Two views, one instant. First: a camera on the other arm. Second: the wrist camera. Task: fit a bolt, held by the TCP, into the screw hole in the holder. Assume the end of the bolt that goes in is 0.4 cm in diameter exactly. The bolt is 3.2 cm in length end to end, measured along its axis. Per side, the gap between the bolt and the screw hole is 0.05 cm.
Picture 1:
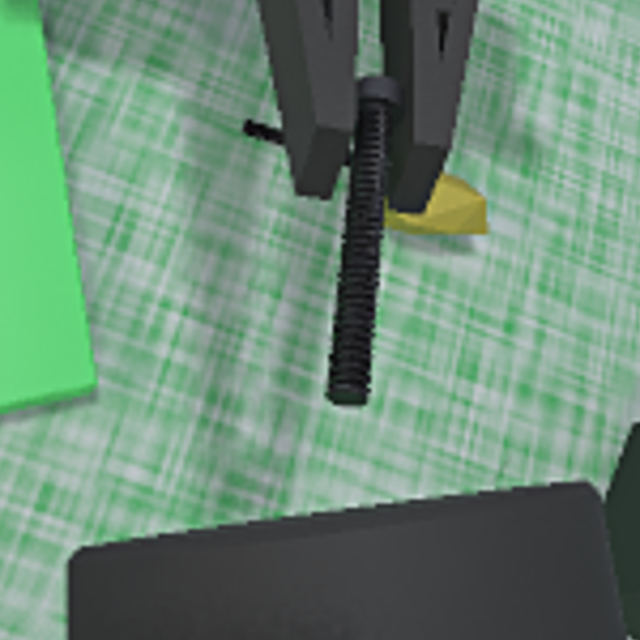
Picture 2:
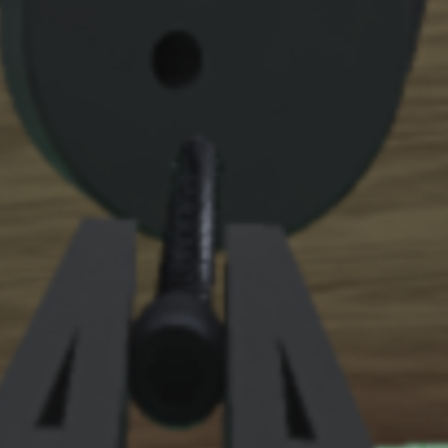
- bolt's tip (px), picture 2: [198, 161]
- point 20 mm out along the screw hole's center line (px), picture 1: [351, 245]
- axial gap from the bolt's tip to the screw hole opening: 8.4 mm
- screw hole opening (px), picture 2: [177, 60]

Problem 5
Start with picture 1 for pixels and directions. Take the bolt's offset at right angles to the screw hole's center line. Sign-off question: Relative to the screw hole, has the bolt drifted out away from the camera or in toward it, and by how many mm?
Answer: Out away from the camera, 7.2 mm

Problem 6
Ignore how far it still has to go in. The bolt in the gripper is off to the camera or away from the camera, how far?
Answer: Away from the camera, 7.2 mm.
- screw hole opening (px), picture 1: [380, 506]
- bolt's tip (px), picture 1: [346, 399]
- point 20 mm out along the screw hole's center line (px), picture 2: [233, 66]
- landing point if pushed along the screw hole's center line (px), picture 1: [358, 507]

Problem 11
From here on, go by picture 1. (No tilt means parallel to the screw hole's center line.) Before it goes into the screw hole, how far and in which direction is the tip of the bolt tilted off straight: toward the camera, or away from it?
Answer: 19° toward the camera
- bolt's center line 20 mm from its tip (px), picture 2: [186, 275]

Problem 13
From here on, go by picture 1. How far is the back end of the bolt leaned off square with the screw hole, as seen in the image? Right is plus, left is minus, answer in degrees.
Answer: 11°

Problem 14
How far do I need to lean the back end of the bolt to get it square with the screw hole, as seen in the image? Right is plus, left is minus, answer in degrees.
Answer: -11°
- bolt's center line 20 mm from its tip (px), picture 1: [366, 194]
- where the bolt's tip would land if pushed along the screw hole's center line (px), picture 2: [176, 152]

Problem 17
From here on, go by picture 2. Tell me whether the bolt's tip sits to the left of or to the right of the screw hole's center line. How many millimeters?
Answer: left, 0.1 mm

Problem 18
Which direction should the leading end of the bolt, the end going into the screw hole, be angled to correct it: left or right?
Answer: left

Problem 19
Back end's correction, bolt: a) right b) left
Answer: a

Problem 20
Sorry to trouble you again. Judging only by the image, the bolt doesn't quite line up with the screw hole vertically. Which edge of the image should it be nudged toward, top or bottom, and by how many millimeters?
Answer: Top, 7.4 mm

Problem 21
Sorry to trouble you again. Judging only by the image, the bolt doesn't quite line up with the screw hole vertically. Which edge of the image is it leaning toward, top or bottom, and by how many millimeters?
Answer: Bottom, 7.4 mm
